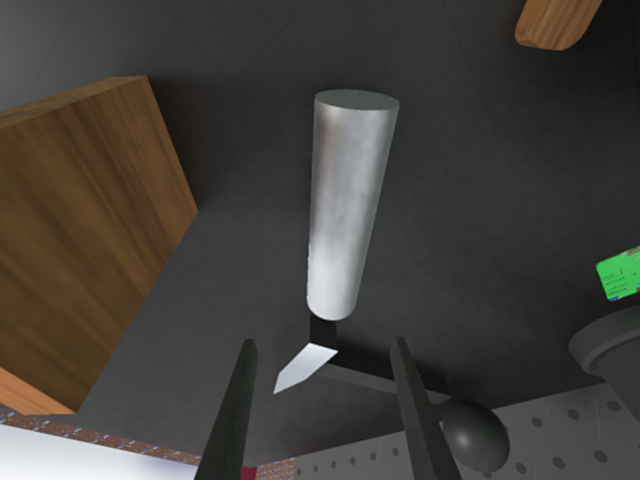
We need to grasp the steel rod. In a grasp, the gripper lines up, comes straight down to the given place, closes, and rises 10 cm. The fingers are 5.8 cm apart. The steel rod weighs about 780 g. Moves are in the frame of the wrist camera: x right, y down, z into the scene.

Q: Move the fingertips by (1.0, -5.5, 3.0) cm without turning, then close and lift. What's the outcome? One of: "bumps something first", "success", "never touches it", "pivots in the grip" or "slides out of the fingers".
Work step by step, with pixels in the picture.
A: Open fingertips: (286, 222) and (395, 220)
Their height above the table: 1.3 cm
Way in: clear.
The fingers overlap it by 2.0 cm from their tips.
Width at the pads: 3.3 cm
Once gripped, the pads press on it head-on.
Weight: about 780 g
Center of mass: (340, 225), 0.0 cm horizontally from the middle of where it's gripped
The pads can hold that.
Answer: success

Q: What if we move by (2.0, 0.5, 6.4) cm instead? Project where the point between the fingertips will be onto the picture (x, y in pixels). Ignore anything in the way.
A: (352, 316)

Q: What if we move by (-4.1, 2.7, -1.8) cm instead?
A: (210, 439)

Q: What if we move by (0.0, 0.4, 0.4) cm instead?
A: (323, 352)

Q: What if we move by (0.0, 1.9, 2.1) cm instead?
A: (323, 368)
